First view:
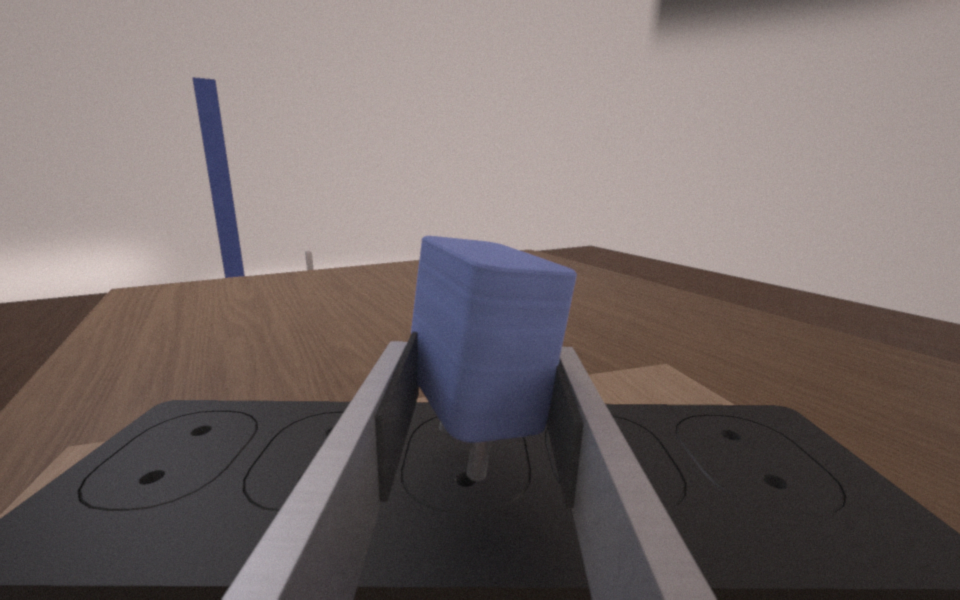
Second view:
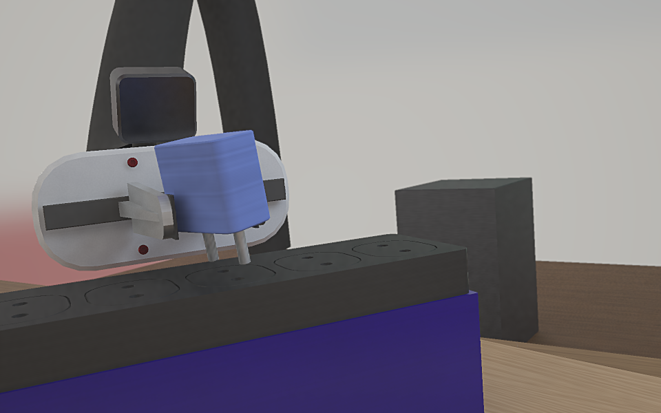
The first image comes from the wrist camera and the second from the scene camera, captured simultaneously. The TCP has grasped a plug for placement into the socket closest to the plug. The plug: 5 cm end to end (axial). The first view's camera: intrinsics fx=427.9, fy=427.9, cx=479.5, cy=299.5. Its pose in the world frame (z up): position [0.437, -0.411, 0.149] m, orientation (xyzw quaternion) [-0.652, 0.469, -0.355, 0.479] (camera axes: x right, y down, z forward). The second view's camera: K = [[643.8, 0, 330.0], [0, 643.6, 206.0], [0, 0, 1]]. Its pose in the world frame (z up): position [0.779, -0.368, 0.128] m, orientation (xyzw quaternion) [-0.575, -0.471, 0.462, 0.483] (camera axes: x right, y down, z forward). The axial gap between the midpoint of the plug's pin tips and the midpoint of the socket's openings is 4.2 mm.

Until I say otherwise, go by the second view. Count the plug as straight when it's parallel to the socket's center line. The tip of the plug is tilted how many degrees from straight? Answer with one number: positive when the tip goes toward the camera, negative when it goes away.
-5°
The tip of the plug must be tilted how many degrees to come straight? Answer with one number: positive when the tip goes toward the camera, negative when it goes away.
+5°
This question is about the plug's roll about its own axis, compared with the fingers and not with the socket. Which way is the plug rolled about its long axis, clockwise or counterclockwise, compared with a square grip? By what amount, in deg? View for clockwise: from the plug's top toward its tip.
25° counterclockwise
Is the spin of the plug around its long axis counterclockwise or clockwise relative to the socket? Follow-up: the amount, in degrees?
24° counterclockwise
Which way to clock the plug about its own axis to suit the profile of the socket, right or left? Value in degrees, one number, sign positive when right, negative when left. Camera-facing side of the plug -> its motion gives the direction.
-24
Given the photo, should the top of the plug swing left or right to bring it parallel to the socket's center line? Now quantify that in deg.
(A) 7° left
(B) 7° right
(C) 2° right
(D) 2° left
B
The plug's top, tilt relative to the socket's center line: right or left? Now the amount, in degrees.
7° left
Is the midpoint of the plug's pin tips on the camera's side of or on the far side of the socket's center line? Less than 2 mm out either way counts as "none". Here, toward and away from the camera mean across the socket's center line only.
far side
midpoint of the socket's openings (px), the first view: (466, 454)
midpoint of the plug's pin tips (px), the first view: (460, 451)
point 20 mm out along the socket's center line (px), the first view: (467, 385)
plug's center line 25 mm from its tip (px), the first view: (475, 358)
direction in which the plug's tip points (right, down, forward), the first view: [-0.15, 0.96, 0.24]
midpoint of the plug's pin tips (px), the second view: (229, 262)
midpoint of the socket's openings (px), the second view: (230, 275)
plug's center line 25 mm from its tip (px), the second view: (216, 201)
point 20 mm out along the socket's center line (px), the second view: (225, 224)
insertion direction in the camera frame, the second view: [0.08, 0.99, 0.10]
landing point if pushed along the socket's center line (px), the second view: (230, 272)
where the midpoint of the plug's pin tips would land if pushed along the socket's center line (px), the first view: (460, 466)
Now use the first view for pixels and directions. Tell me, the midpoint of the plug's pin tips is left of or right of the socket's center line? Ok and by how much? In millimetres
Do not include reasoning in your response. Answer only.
1.6 mm left
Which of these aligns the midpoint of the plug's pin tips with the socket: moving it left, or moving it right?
right
